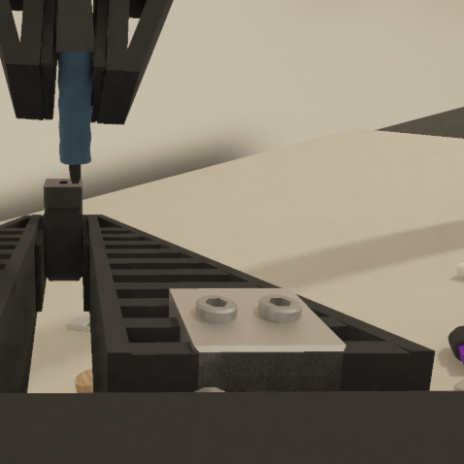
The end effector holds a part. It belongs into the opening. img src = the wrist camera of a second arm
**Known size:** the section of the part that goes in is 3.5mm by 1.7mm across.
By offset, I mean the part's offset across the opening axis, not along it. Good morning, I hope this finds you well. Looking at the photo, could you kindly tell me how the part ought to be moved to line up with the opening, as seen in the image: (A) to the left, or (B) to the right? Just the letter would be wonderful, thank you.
A

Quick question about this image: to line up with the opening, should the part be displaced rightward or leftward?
It should be displaced leftward.

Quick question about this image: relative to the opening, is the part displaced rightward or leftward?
It's displaced rightward.

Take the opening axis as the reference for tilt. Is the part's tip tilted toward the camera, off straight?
No.

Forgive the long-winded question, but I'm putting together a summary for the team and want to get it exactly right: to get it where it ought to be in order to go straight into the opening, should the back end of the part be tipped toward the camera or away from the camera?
Away

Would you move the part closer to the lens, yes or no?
No

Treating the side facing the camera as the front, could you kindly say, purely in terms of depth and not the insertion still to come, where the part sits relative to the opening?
In front of it

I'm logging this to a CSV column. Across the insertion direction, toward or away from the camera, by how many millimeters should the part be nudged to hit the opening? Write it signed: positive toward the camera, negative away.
-61
